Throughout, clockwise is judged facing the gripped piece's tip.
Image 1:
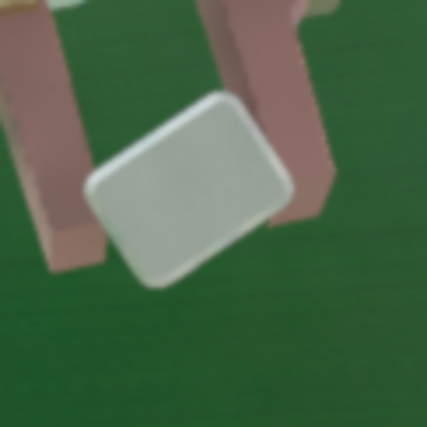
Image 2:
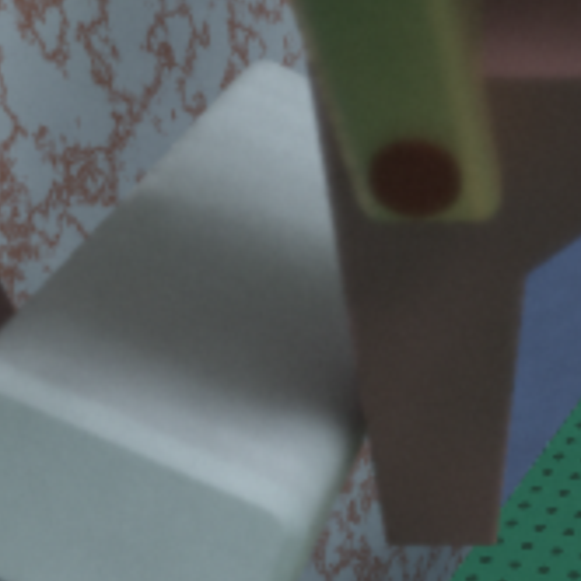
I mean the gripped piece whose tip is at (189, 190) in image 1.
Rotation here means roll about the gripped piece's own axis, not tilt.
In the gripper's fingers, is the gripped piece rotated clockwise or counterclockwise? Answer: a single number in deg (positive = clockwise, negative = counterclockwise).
-22
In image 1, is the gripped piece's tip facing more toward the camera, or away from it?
Toward
